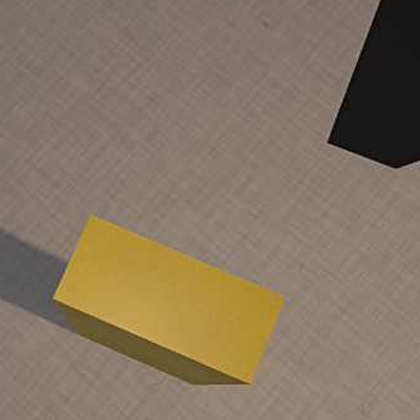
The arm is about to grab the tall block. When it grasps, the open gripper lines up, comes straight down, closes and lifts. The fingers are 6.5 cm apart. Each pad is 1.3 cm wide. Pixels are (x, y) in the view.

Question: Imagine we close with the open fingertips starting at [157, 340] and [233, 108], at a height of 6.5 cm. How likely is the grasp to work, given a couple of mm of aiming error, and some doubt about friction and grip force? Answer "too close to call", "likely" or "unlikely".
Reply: unlikely
